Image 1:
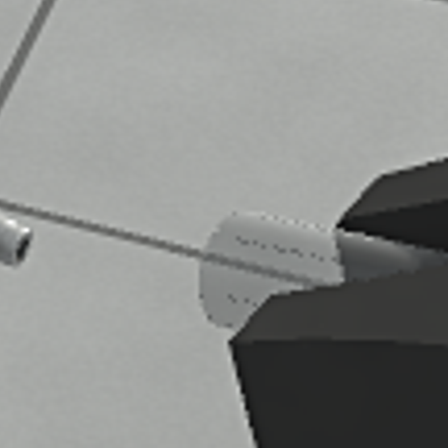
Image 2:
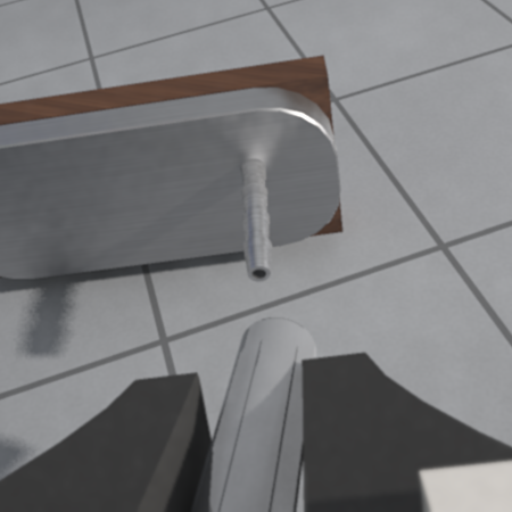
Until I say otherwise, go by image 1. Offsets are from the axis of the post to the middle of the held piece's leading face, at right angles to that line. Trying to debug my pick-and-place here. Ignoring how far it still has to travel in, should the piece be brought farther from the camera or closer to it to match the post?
Farther
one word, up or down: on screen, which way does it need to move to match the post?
down
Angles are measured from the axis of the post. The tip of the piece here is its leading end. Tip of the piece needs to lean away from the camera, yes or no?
No
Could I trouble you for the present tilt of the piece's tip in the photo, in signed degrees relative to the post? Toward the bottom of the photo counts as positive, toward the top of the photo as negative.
+9°
